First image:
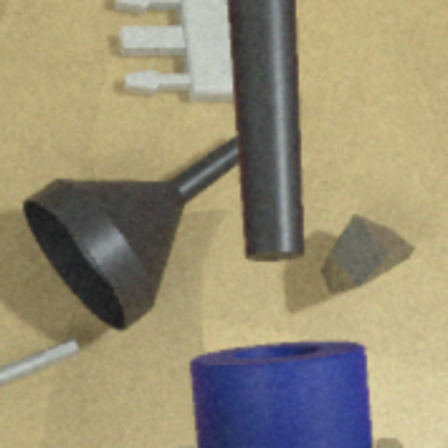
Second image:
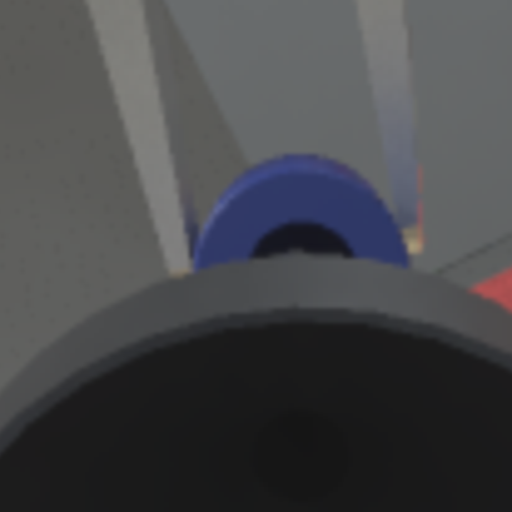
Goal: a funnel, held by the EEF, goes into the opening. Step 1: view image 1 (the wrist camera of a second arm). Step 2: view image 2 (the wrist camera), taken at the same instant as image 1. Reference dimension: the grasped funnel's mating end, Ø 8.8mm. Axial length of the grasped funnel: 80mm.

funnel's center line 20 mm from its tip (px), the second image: (297, 360)
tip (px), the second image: (295, 288)
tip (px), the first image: (274, 256)
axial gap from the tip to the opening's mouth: 11.4 mm
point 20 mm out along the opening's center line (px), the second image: (303, 299)
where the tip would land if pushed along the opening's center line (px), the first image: (282, 351)
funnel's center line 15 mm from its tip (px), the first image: (268, 133)
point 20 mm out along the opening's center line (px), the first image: (263, 184)
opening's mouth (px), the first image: (277, 352)

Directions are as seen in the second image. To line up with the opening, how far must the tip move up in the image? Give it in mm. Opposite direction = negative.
0.0
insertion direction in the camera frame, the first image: [0.08, 0.99, 0.08]

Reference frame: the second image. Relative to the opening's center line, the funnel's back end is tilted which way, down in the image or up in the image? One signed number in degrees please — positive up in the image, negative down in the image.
-11

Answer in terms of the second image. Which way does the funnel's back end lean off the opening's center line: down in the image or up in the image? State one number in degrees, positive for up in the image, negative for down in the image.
-11
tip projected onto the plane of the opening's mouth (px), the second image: (295, 277)
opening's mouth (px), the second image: (302, 277)

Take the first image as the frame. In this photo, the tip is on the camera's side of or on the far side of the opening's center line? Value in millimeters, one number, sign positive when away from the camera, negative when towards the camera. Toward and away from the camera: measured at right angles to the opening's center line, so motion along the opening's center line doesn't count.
-0.2
